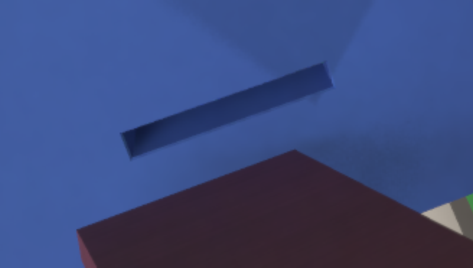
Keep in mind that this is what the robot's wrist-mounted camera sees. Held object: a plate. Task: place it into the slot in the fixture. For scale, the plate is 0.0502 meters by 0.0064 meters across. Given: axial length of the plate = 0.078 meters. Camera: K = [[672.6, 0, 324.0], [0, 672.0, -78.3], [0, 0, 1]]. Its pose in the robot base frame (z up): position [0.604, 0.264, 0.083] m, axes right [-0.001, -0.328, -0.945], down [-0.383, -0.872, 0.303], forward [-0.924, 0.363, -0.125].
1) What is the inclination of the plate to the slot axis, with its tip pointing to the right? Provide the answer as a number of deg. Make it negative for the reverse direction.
-20
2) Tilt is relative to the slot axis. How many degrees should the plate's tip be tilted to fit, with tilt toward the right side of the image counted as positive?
20°
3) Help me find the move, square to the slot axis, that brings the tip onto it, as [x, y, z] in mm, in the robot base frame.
[5.7, 7.7, -11.7]
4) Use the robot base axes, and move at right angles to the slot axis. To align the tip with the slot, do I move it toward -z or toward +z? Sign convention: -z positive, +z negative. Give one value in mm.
11.7
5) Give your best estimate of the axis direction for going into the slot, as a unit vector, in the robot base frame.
[-0.80, 0.59, 0.00]
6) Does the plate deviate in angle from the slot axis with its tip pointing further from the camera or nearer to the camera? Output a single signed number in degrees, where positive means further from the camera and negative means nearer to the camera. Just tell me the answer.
14
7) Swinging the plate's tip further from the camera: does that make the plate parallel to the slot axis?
no
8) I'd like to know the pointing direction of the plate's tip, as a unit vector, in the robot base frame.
[-0.82, 0.43, 0.38]
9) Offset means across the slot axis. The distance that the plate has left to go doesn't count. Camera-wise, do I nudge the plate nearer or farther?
nearer
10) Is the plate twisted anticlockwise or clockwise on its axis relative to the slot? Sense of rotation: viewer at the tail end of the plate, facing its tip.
clockwise
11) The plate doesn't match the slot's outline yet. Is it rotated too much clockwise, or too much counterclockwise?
It's rotated too much clockwise.
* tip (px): (196, 199)
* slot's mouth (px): (230, 109)
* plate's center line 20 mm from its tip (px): (231, 231)
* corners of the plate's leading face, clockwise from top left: (75, 229), (294, 148), (298, 175), (81, 260)
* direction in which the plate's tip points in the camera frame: [-0.50, 0.05, 0.86]
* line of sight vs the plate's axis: 27°
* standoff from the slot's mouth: 16.0 mm
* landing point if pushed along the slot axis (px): (196, 159)
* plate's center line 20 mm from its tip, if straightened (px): (198, 263)
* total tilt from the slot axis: 24°
